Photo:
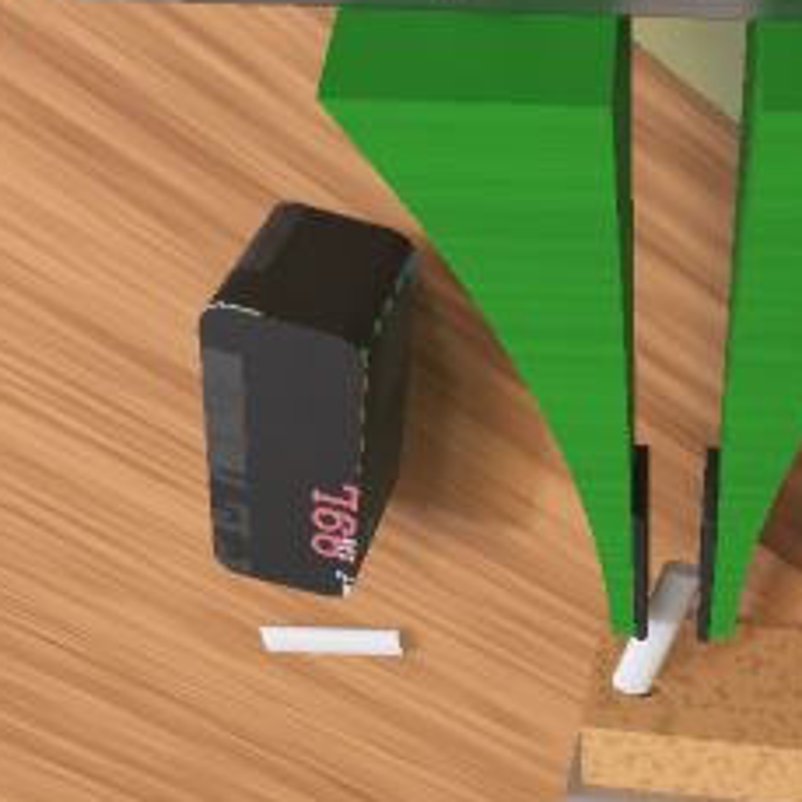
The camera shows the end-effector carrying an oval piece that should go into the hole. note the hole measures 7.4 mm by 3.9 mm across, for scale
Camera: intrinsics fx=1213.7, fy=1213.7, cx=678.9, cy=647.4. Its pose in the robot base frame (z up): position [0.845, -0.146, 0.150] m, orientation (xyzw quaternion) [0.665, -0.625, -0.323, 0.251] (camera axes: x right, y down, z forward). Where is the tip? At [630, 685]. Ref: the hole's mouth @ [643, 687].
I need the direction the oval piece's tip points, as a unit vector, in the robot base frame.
[-0.95, 0.31, 0.07]
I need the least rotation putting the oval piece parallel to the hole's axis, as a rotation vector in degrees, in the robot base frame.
[0, -4, 17]
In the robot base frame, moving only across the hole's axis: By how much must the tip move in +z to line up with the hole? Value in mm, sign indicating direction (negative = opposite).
-3.3
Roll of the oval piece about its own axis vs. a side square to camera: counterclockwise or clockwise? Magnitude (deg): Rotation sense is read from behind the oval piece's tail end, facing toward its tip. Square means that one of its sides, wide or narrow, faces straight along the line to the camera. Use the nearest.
Unclear from this view: somewhere between 6° clockwise and 22° counterclockwise. A closer look or another angle would help.
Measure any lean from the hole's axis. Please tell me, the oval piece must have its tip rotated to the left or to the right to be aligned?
To the right.
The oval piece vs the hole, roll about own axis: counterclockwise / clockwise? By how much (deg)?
Hard to tell from this view: somewhere between 1° clockwise and 27° counterclockwise. I'd look again from closer, or from another side.
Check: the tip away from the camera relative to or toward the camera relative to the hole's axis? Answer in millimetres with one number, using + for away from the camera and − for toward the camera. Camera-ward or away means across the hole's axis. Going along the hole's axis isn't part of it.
-3.0
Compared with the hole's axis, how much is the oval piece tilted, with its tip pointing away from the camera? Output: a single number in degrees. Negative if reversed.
-2
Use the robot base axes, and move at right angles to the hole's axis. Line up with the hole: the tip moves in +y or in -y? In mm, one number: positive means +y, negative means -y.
-1.8
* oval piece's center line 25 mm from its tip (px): [675, 589]
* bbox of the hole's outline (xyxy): [623, 679, 662, 695]
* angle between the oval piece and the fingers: 24°
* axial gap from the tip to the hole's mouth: 4.1 mm
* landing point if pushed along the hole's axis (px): [630, 700]
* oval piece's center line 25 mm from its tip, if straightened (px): [629, 587]
